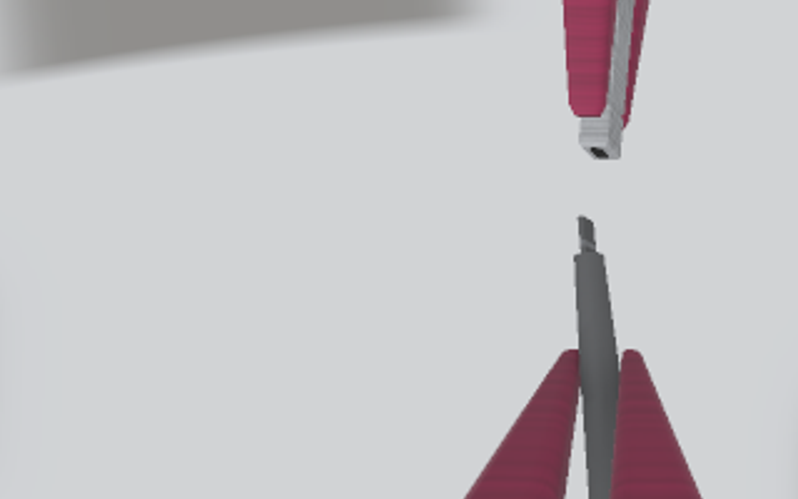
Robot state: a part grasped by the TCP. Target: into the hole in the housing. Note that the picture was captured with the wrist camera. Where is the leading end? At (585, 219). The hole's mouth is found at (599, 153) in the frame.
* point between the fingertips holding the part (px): (602, 360)
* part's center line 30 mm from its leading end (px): (603, 404)
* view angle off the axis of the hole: 75°
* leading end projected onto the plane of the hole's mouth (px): (591, 149)
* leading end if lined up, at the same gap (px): (593, 222)
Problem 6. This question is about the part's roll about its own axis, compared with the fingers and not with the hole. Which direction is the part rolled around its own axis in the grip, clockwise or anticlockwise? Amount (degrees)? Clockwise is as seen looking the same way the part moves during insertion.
Unclear from this view: somewhere between 2° anticlockwise and 38° anticlockwise. A closer look or another angle would help.
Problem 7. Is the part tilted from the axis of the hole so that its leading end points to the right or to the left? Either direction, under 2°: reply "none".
left
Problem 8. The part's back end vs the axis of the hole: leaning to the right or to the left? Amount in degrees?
right, 10°
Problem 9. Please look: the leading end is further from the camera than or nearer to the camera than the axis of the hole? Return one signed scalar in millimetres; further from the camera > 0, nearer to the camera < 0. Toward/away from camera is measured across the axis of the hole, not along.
-2
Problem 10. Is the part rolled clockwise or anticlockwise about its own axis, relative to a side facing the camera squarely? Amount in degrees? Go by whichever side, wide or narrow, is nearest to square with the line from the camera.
Unclear from this view: somewhere between 5° clockwise and 31° anticlockwise. I'd look again from closer, or from another side.
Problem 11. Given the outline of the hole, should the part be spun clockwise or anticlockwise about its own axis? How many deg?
Unclear from this view: probably between 26° clockwise and 10° anticlockwise. I'd look again from closer, or from another side.
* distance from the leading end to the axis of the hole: 2 mm
